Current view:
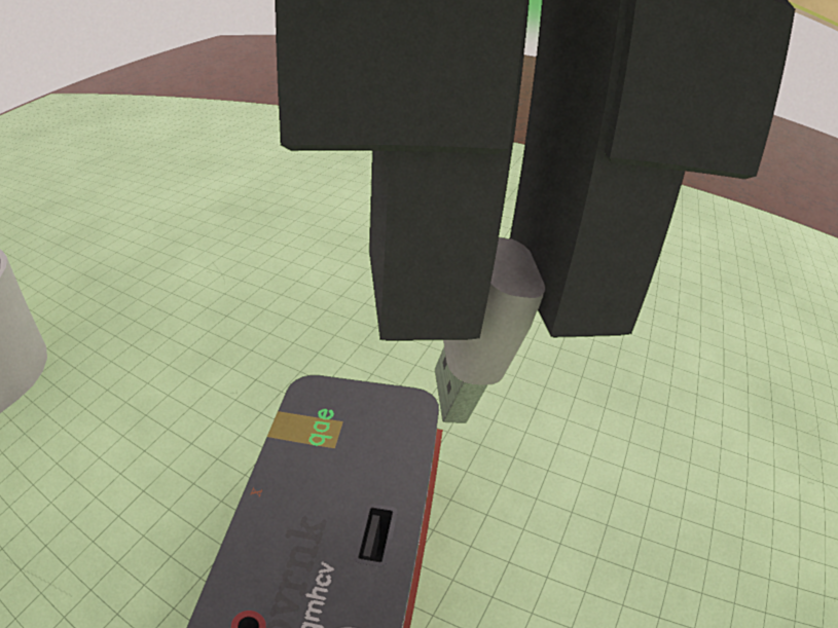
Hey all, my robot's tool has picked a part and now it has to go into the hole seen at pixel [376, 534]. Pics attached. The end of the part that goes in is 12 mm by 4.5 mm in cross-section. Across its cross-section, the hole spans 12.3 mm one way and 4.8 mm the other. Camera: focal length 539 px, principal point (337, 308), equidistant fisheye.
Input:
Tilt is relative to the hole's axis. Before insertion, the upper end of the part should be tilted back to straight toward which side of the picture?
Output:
Left
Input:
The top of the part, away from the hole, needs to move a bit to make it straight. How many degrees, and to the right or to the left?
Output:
12° to the left
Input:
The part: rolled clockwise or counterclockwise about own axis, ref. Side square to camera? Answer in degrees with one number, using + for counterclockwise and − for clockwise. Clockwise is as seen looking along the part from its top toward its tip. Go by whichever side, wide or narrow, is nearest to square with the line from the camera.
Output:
+29
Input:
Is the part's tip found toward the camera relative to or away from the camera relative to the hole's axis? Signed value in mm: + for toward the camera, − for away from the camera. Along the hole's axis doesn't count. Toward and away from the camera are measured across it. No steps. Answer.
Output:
-14
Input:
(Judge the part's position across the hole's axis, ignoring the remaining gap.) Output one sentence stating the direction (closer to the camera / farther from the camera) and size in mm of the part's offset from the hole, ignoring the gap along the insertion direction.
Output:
The part is 14 mm farther from the camera.
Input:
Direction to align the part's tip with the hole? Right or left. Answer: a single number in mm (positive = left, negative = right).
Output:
+11
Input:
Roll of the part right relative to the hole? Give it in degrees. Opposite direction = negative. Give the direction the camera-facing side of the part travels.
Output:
+14
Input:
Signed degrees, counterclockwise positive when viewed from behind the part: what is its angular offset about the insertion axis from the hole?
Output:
+14
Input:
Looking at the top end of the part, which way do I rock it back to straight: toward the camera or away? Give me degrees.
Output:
Away from the camera, 5°
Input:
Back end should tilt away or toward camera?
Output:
away
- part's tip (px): (449, 395)
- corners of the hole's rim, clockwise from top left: (370, 507), (393, 510), (382, 563), (357, 558)
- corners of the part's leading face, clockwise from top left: (433, 368), (456, 370), (466, 424), (441, 423)
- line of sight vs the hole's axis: 28 degrees
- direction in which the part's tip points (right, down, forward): [-0.14, 0.71, 0.69]
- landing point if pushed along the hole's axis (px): (437, 481)
